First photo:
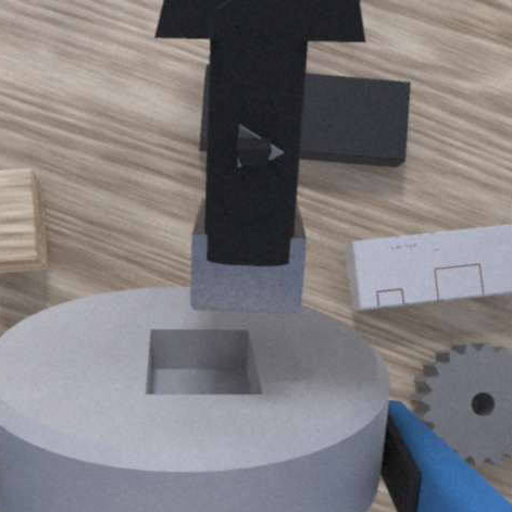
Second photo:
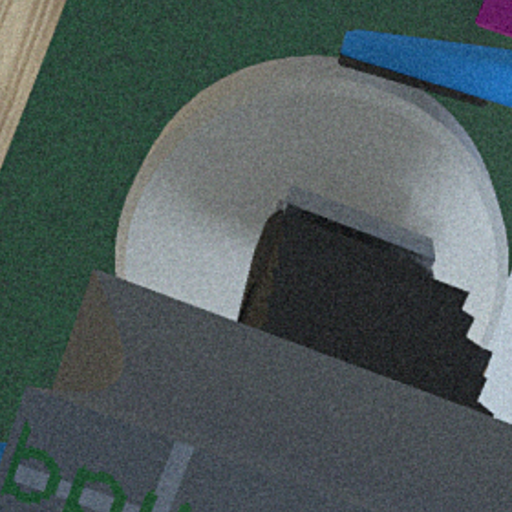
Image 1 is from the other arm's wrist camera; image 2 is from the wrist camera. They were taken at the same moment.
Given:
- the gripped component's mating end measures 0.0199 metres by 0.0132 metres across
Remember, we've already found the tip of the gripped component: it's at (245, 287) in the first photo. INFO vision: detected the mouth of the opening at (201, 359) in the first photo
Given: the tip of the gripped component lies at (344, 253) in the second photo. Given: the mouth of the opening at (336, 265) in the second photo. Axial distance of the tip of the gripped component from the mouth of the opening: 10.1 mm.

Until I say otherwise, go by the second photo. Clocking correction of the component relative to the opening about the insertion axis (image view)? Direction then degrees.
CCW 5 deg
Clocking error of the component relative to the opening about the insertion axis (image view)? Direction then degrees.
CW 5 deg
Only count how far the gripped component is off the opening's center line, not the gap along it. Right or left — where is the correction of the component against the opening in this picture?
Left
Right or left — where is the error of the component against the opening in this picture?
Right
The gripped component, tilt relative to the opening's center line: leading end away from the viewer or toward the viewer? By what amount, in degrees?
1 degree away
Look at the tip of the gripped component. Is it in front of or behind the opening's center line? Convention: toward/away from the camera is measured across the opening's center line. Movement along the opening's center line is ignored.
in front
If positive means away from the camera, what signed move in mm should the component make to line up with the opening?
+5.6 mm
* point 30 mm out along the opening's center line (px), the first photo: (205, 133)
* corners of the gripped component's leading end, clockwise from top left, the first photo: (202, 264), (290, 268), (297, 314), (192, 309)
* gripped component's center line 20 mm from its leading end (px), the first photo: (253, 131)
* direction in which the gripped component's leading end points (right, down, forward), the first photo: [-0.02, 0.93, 0.36]
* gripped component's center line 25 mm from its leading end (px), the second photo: (340, 323)
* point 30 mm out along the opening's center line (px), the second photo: (333, 352)
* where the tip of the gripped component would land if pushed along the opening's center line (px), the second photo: (344, 228)
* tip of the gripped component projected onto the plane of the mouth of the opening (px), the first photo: (243, 357)
